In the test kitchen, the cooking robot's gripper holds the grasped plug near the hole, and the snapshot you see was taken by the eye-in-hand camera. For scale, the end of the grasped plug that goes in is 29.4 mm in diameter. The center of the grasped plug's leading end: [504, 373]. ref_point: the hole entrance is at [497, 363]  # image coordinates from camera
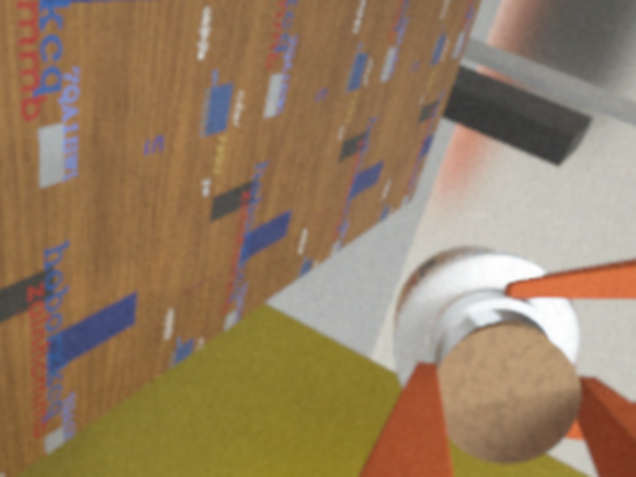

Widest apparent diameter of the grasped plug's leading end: 111 px
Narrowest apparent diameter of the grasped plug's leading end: 104 px
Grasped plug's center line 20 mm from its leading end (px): [504, 393]
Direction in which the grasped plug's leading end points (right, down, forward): [0.24, -0.25, 0.94]
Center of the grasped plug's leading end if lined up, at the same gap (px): [504, 373]
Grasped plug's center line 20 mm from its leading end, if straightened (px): [517, 392]
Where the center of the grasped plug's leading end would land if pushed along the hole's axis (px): [497, 363]
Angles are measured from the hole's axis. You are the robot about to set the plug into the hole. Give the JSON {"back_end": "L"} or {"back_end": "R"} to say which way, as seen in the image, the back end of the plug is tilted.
{"back_end": "L"}
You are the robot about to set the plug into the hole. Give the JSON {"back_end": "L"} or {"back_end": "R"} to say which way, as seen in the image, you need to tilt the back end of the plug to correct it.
{"back_end": "R"}
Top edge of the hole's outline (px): [500, 307]
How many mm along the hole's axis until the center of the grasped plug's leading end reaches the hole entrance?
Can't tell exactly from nearly end-on: roughly 4 to 24 mm. A side view would help.
